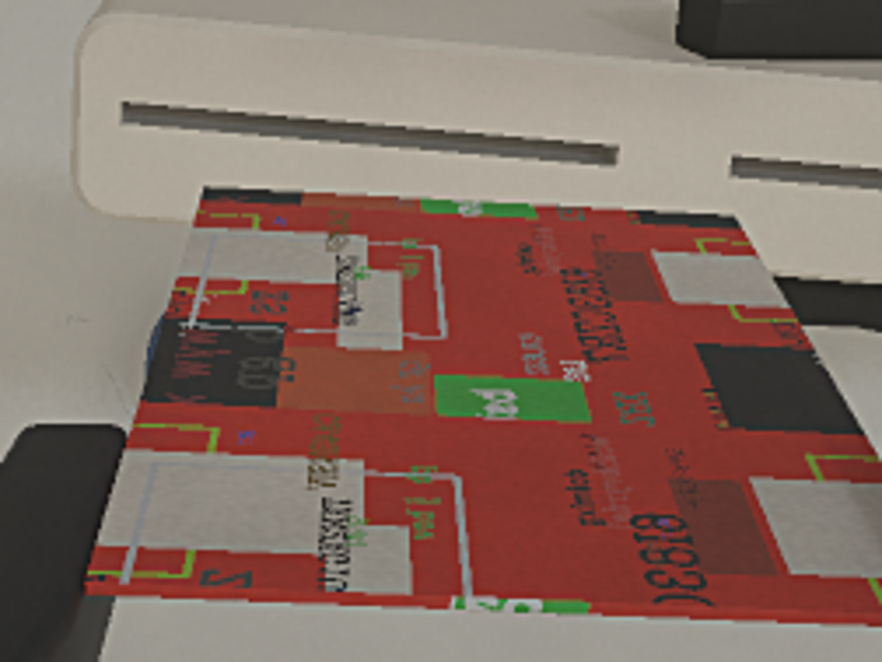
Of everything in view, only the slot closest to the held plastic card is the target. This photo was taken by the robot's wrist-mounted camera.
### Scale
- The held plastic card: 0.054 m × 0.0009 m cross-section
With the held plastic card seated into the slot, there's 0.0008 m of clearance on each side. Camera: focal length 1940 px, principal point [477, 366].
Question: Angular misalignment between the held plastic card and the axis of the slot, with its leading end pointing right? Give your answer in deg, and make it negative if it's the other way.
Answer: 0
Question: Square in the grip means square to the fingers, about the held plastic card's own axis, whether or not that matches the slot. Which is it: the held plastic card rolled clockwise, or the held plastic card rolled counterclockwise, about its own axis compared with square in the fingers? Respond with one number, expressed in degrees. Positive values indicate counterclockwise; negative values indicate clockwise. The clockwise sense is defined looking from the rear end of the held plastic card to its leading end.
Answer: -3
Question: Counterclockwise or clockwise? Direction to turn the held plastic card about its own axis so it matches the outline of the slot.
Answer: clockwise
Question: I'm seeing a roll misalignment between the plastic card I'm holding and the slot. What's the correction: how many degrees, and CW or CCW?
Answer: 2° CW
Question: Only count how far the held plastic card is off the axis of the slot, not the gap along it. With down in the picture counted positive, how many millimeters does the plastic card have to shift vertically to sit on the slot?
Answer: -2 mm
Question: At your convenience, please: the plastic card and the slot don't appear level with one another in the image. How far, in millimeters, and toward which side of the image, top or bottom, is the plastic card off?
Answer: Toward the bottom, 2 mm
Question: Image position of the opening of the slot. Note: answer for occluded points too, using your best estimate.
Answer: [371, 134]
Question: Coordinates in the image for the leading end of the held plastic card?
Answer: [471, 204]
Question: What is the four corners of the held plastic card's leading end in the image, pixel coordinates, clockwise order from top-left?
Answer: [218, 186], [721, 214], [720, 222], [217, 195]
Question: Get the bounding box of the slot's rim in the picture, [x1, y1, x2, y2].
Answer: [119, 101, 619, 167]
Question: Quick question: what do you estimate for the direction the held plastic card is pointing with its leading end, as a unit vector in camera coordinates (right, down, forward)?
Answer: [-0.05, -0.36, 0.93]
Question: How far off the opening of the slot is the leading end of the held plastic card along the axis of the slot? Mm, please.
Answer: Can't tell exactly when looking along the axis: about 11 to 34 mm. A look from the side would help.
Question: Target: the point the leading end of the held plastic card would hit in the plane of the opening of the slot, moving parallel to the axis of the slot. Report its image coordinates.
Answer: [462, 149]
